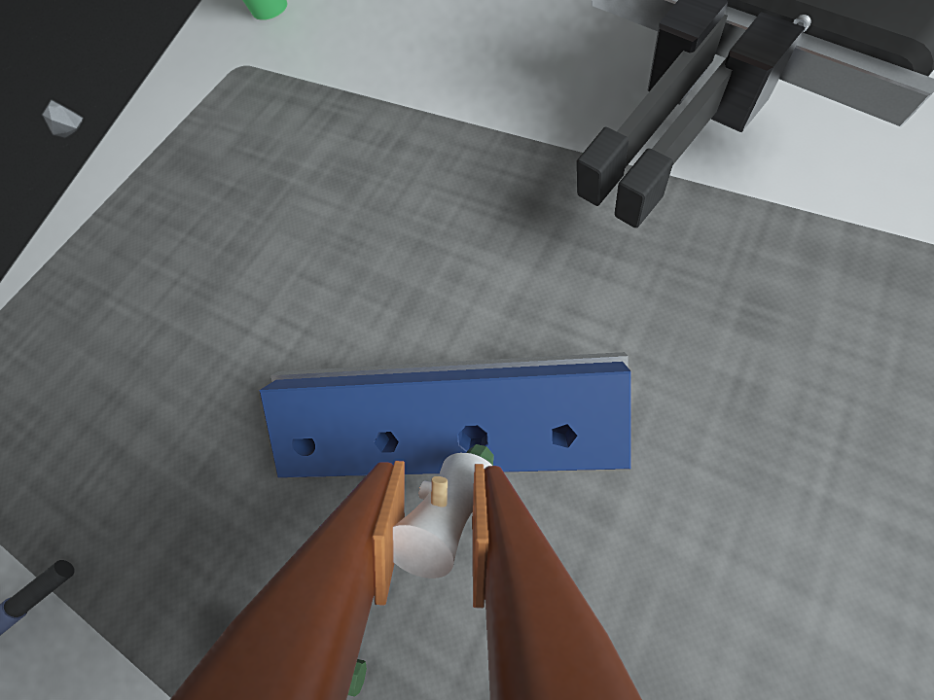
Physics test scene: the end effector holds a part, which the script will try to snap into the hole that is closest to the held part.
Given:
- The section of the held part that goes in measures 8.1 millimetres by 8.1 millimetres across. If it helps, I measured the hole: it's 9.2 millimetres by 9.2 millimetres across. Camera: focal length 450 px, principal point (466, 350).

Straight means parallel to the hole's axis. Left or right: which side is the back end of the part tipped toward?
Left
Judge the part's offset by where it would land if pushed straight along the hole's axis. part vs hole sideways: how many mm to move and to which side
4 mm, left
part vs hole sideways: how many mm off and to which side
4 mm, right
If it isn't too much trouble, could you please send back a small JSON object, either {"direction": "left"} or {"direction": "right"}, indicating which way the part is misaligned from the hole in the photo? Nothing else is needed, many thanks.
{"direction": "right"}
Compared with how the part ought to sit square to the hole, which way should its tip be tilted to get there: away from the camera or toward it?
Away from the camera
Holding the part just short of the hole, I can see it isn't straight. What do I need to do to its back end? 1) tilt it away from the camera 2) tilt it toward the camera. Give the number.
2
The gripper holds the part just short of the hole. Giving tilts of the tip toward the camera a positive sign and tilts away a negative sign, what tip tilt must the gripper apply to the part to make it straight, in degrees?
-3.0°
